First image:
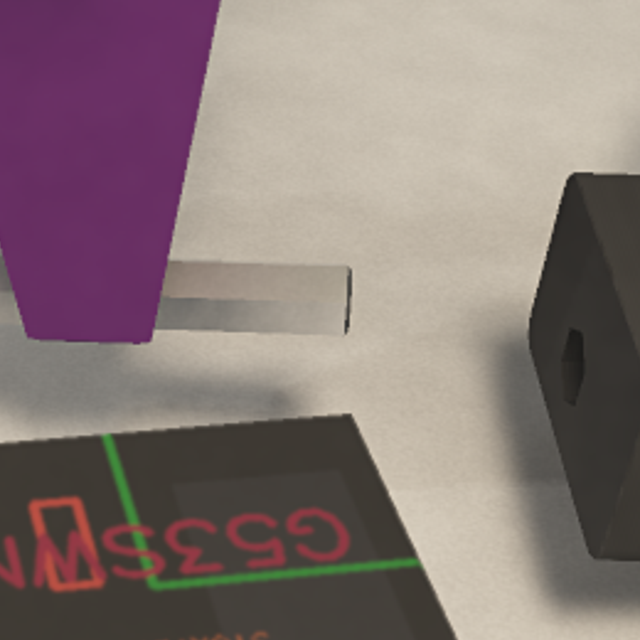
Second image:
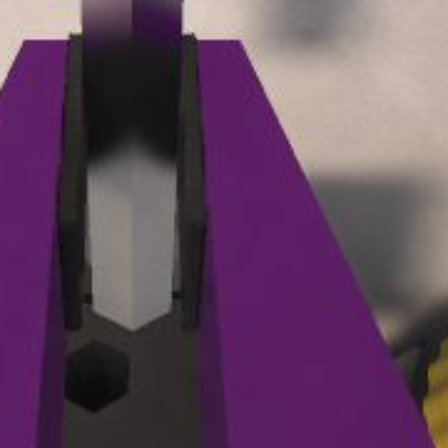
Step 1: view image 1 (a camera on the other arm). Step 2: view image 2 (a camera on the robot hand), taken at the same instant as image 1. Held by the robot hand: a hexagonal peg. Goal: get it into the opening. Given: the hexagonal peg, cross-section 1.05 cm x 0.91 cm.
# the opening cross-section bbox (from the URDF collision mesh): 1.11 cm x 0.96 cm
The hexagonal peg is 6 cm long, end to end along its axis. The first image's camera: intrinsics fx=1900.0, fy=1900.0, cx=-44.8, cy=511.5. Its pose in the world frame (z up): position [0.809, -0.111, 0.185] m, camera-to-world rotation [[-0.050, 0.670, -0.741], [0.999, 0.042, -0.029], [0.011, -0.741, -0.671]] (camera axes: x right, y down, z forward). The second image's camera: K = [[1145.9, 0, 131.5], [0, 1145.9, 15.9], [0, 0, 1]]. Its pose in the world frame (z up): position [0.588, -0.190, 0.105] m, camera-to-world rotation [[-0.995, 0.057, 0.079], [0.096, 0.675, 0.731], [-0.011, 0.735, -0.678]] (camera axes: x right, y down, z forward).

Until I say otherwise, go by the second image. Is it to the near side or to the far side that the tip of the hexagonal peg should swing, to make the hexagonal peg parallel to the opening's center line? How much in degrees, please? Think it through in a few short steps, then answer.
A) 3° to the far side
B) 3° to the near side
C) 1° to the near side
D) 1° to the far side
If it were straight, the hexagonal peg would be seen about 30° from end-on
It's seen about 33° from end-on
Its tail end leans 33 - 30 = 3° to the far side, so its tip points to the near side
=> A
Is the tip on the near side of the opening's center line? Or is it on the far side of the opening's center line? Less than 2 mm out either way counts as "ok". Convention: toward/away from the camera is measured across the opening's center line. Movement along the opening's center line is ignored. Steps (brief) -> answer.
The second image: tip at [132, 294], opening at [94, 375]
The first image: tip at [349, 299], opening at [572, 366]
Let g be the gap along the axis, d the offset away from the second image's camera, and s the offset to the right in the second image
s ≈ 7.0 mm
In the second image it looks 7.6 mm out along the axis: 0.44 g + 0.9 d - 0.04 s = 7.6
In the first image it looks 28.7 mm out along the axis: 0.96 g + 0.11 d + 0.25 s = 28.7
Solving: g = 28.7 mm, d = -5.3 mm
=> Near side
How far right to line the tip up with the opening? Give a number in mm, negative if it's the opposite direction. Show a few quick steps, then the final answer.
Tip at [132, 294], opening at [94, 375]
Gap along the axis ≈ 28.6 mm
Pushed straight in, it lands at [152, 398]
Its miss has a component of 50.7 px right
Scale that way ≈ 7.21 px/mm
Offset = 50.7 / 7.21 = 7.0 mm
=> -7.0
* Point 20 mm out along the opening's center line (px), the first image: [418, 360]
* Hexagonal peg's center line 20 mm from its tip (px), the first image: [197, 294]
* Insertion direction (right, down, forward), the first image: [1.00, 0.04, -0.03]
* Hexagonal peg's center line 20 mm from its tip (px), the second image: [132, 189]
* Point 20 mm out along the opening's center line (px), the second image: [75, 305]
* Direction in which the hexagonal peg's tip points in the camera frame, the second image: [0.00, 0.73, 0.68]
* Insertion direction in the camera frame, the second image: [0.10, 0.68, 0.73]
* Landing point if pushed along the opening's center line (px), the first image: [567, 308]
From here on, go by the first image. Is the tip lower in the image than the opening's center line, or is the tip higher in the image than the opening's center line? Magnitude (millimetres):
7.6 mm higher
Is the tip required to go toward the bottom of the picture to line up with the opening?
Yes
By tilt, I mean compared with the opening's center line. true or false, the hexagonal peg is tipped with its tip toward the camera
true
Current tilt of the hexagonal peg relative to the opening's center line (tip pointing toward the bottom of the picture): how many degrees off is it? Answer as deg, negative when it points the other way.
0
